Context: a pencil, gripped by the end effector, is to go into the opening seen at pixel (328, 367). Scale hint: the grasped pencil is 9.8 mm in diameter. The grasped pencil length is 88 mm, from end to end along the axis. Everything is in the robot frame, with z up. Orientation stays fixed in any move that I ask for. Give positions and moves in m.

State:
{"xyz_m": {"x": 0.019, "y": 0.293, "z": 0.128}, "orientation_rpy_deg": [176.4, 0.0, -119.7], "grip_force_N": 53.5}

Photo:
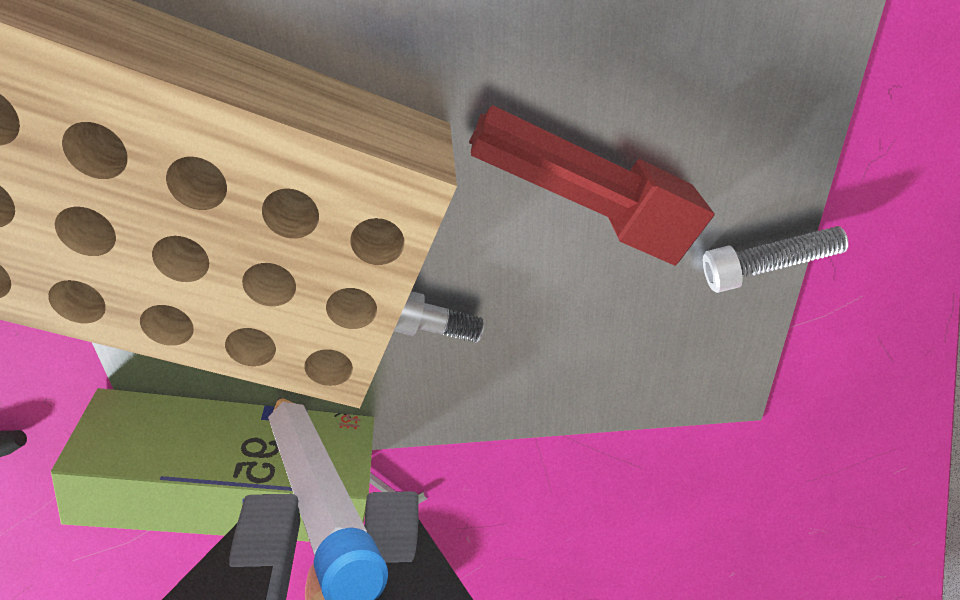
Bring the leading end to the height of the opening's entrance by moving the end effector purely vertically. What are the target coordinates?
{"x": 0.019, "y": 0.293, "z": 0.100}
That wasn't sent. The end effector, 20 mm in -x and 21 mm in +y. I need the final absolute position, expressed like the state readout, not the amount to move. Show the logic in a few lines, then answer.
Now at {"x": 0.019, "y": 0.293, "z": 0.128}
Move by {"x": -0.020, "y": 0.021, "z": 0.000}
x: 0.019 - 0.020 = -0.001
y: 0.293 + 0.021 = 0.314
z: 0.128 + 0.000 = 0.128
Answer: {"x": -0.001, "y": 0.314, "z": 0.128}
